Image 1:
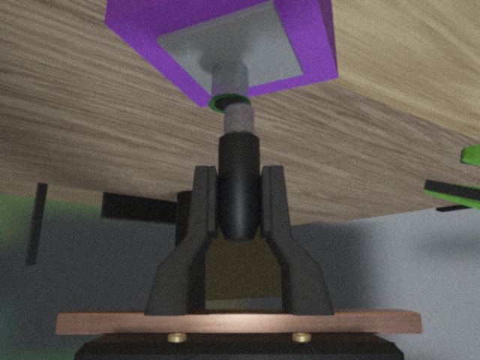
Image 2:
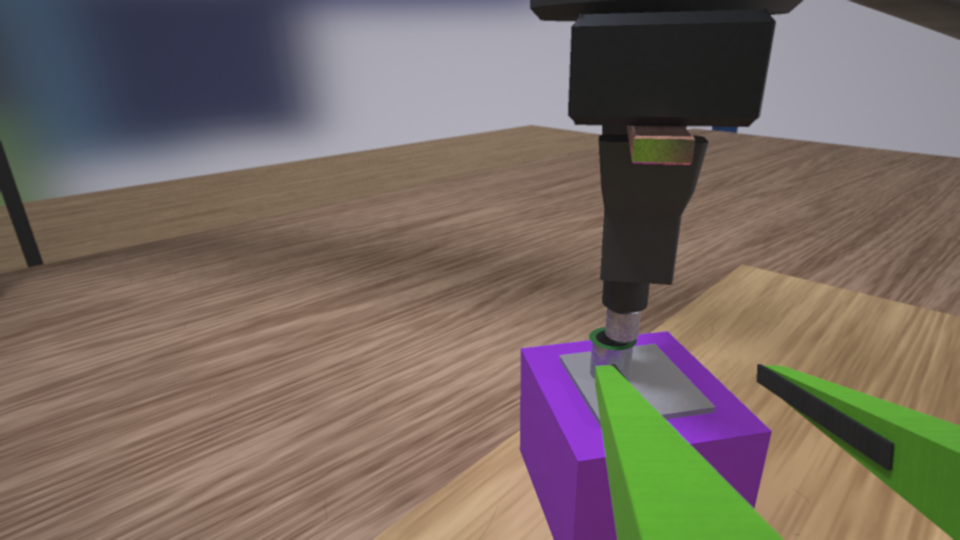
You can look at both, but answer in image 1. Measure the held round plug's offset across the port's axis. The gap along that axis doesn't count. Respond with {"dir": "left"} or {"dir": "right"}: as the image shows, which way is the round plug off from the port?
{"dir": "right"}
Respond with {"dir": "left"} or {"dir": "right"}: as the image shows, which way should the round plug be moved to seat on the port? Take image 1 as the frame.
{"dir": "left"}
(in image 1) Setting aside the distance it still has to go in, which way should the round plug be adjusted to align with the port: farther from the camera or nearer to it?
Farther
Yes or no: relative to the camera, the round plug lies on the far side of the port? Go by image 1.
No
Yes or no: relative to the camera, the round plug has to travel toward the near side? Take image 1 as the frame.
No
